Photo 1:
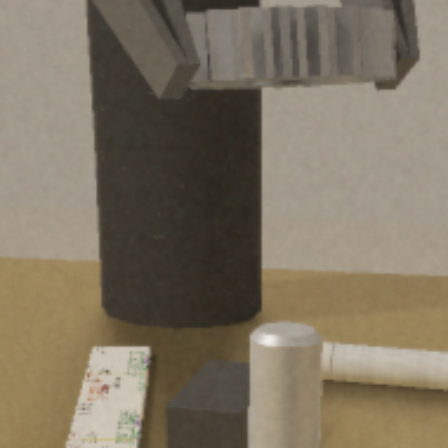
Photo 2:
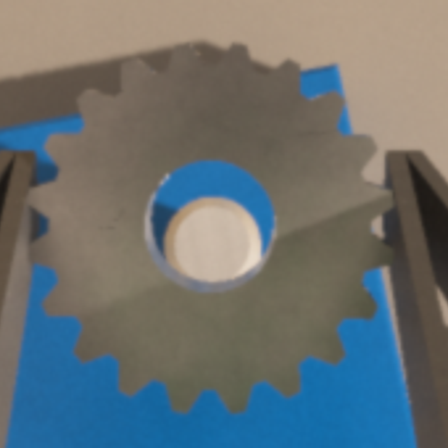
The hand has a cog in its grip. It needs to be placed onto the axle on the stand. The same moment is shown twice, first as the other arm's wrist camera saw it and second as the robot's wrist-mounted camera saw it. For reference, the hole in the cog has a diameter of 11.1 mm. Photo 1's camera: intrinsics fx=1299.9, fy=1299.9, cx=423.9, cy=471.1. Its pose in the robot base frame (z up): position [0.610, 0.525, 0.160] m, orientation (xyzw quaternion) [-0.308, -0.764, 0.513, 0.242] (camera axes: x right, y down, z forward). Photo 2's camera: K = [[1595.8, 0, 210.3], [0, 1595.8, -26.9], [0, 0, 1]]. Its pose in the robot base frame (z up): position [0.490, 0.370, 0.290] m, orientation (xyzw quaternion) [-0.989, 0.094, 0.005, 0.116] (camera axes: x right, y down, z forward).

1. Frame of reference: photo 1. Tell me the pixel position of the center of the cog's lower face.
(283, 82)
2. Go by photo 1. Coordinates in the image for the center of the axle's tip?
(286, 329)
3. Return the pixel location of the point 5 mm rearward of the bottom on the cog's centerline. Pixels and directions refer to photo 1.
(281, 44)
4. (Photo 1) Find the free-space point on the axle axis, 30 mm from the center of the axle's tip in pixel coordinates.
(290, 121)
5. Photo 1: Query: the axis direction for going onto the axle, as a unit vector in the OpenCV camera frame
[-0.05, 0.93, 0.36]
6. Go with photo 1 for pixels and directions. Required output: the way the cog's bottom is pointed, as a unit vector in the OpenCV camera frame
[0.04, 0.97, 0.24]
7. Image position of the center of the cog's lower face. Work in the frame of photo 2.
(212, 219)
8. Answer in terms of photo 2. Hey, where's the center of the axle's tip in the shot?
(212, 244)
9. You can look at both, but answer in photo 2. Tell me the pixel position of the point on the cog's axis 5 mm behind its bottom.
(211, 223)
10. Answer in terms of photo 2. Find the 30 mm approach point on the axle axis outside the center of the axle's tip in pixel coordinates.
(202, 224)
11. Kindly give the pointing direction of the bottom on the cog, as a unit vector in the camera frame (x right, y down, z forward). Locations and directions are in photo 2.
[0.02, 0.08, 1.00]
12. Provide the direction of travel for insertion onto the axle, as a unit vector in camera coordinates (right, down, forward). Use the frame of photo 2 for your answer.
[0.03, 0.23, 0.97]
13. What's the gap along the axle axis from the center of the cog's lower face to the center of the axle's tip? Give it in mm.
35.3 mm
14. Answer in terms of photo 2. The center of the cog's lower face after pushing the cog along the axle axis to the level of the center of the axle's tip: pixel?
(222, 244)
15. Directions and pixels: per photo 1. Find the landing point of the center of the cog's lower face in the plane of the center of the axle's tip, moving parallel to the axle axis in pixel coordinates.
(280, 330)
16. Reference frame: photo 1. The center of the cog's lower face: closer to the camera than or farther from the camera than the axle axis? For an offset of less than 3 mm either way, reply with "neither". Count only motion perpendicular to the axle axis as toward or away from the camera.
neither
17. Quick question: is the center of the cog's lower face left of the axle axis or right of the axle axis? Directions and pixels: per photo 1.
left
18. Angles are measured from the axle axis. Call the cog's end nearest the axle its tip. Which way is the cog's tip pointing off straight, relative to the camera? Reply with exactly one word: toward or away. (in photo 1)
toward
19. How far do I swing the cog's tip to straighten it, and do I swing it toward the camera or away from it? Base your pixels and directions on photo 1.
7.3°, away from the camera
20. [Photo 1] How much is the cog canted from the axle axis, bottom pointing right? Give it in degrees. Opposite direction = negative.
4.6
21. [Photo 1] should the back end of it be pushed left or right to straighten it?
right
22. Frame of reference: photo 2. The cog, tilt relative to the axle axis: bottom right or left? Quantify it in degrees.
0.4° left
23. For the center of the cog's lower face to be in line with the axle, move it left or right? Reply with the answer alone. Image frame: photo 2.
left
